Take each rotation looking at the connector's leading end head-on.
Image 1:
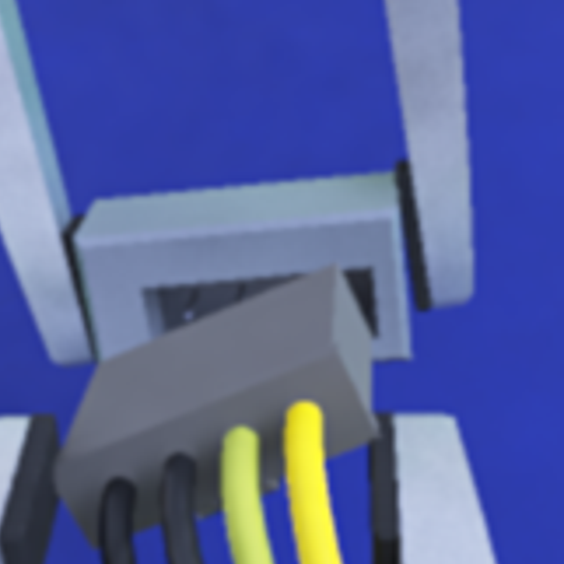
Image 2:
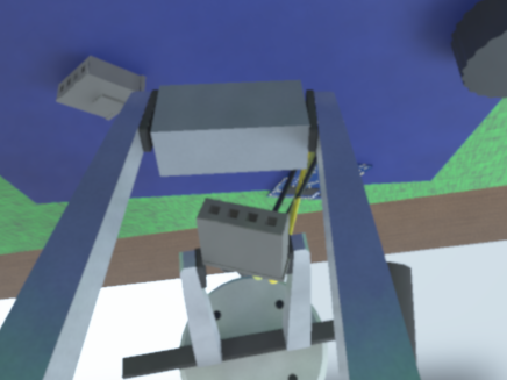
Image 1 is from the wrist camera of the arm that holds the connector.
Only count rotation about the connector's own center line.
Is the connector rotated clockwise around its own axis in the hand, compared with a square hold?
Yes
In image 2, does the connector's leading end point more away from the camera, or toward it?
Toward
